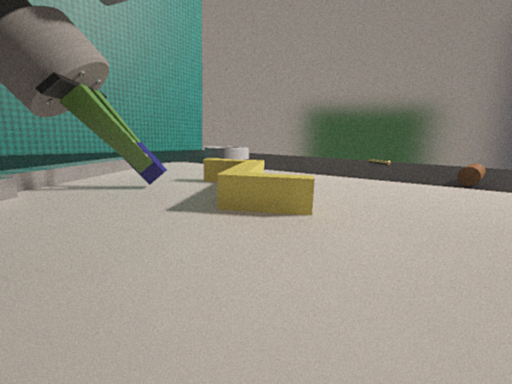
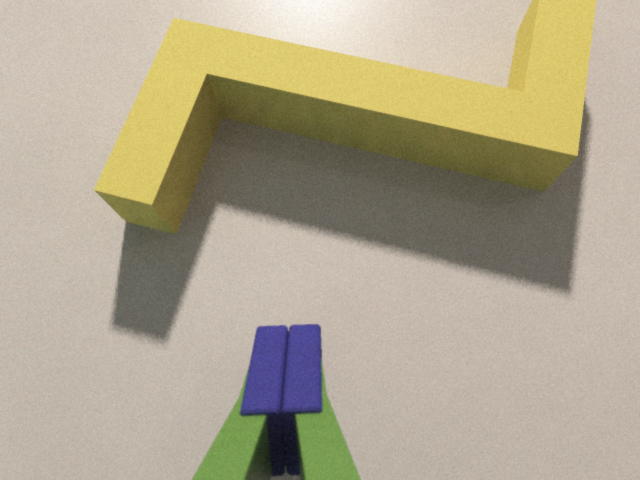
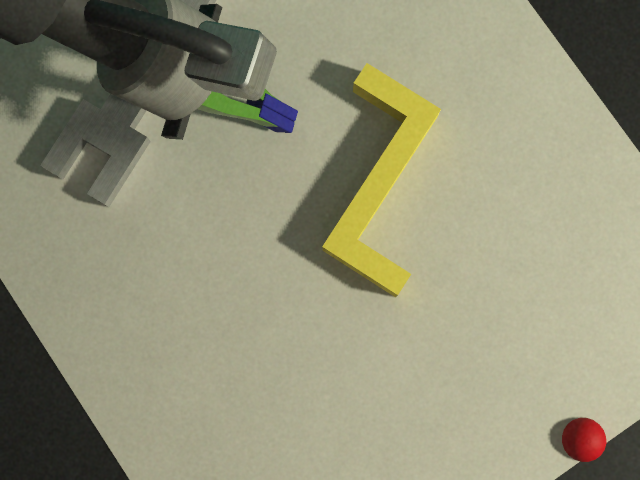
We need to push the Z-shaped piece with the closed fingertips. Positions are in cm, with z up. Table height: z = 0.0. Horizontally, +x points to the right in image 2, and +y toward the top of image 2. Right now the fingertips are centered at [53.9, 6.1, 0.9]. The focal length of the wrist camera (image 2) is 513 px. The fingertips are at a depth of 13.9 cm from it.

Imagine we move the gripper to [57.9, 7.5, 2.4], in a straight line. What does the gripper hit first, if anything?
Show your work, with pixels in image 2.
Path of the gripper's tip: [290, 353] to [445, 287]
Height above the table: 0.9 cm to 2.4 cm
Nothing is in the way.
Answer: Nothing

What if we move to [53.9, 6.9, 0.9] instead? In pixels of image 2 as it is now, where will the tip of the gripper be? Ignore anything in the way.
[290, 323]
